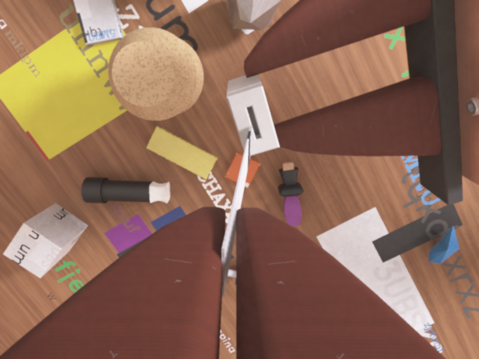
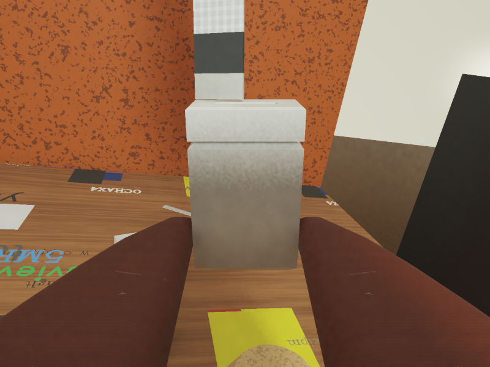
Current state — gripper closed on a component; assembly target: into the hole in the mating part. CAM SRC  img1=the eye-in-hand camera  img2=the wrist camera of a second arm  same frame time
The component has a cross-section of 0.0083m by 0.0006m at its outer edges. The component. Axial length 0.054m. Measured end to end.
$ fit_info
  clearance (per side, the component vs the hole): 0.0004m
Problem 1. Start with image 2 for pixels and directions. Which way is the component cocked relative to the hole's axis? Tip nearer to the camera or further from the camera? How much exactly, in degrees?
Nearer, 6°
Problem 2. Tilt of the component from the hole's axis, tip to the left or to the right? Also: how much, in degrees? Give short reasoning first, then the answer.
Tip at [219, 99]
10 mm back along its center line: [218, 33]
If it were straight, that would be at [217, 32]
The difference has a component of 0.9 px to the right
At about 6.5 px/mm, that's 0.9 / 6.5 = 0.1 mm
Its tail end leans asin(0.1 / 10) = 1° that way, so its tip points to the left
Answer: Left, 1°
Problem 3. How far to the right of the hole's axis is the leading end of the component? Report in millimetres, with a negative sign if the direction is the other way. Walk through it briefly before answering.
Tip at [219, 99], hole at [245, 102]
Gap along the axis ≈ 0.3 mm
Pushed straight in, it lands at [219, 101]
Its miss has a component of 26.5 px to the left
Scale that way ≈ 6.27 px/mm
Offset = 26.5 / 6.27 = 4.2 mm
Answer: -4.2
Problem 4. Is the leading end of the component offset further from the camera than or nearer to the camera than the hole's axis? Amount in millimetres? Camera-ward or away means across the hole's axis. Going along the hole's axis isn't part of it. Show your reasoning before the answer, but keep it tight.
Image 2: tip at [219, 99], hole at [245, 102]
Image 1: tip at [250, 141], hole at [254, 123]
Let g be the gap along the axis, d the offset away from image 2's camera, and s the offset to the right in image 2
s ≈ -4.2 mm
In image 2 it looks 0.6 mm out along the axis: 0.99 g + 0.13 d = 0.6
In image 1 it looks -1.9 mm across the axis (right is positive): -0.99 d - 0.15 s = -1.9
Solving: g = 0.3 mm, d = 2.6 mm
Answer: Further, 2.6 mm
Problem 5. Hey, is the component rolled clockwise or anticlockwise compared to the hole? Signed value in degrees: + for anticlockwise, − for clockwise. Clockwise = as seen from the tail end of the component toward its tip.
-19
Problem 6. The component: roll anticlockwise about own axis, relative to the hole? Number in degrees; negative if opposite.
-19
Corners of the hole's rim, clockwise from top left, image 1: [246, 107], [251, 106], [261, 138], [256, 139]
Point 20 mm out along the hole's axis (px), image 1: [258, 148]
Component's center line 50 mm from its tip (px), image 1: [226, 256]
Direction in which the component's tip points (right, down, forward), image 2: [-0.01, 0.97, 0.25]
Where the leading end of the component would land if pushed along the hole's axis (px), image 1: [250, 140]
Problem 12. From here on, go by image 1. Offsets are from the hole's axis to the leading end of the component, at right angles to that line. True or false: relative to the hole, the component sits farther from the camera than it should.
True
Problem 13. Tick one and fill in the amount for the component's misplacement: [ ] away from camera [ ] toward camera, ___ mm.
Away from camera, 4.6 mm
